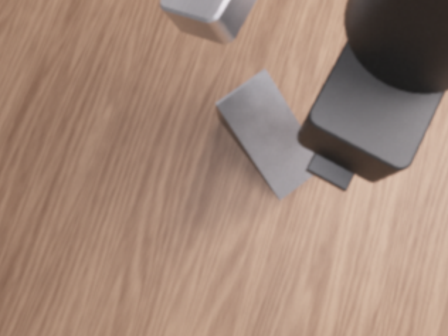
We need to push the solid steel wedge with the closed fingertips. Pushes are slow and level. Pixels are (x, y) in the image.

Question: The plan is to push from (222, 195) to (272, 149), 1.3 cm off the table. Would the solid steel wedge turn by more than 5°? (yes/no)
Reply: yes
